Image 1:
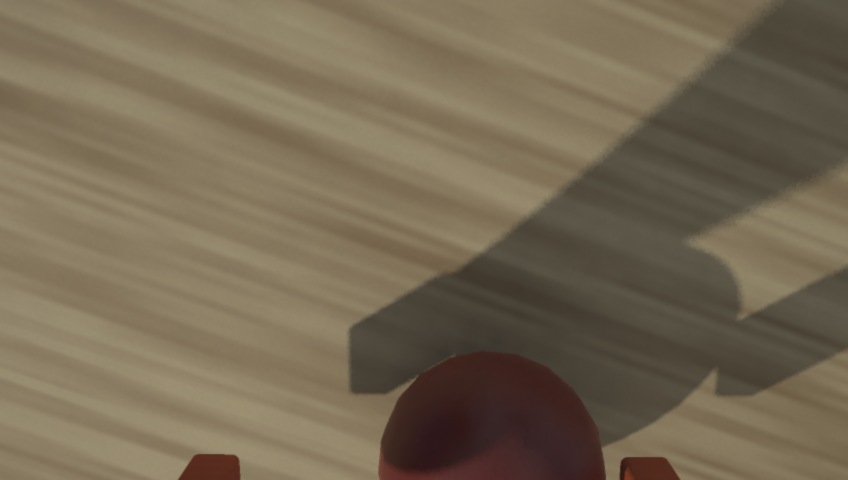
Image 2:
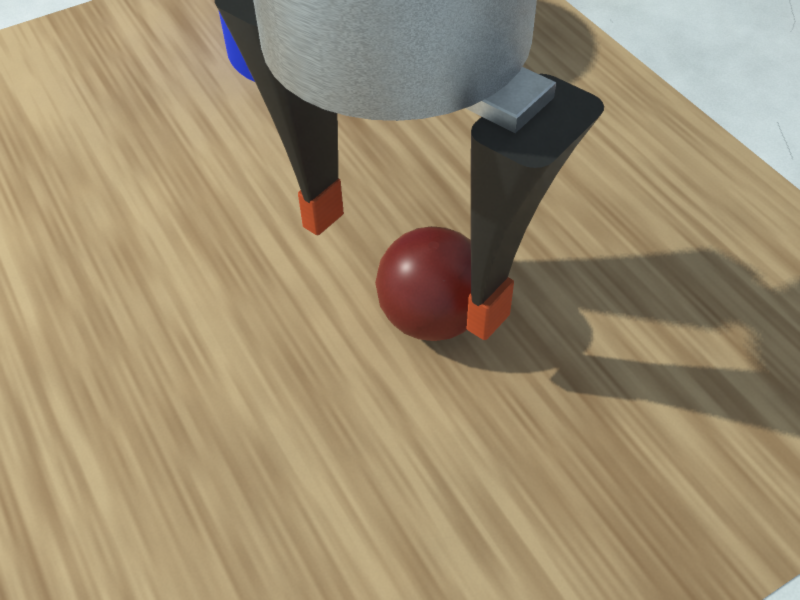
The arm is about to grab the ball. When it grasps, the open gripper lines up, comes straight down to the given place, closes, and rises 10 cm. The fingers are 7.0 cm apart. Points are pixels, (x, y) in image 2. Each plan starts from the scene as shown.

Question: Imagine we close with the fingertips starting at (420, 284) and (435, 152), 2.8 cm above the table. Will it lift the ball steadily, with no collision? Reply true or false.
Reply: false

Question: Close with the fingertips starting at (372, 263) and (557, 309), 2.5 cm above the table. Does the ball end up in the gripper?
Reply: Yes.

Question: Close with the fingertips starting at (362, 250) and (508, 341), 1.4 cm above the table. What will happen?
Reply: It's held firmly, and lifts cleanly.

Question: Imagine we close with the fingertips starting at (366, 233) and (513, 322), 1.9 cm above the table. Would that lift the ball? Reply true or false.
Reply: true

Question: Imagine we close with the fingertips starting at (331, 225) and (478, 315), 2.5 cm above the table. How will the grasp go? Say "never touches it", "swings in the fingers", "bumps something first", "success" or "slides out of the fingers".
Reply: success

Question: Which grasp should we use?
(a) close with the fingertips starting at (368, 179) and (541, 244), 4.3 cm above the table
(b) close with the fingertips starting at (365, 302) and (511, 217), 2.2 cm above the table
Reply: (b)

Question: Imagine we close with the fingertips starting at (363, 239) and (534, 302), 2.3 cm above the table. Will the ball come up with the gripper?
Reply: Yes
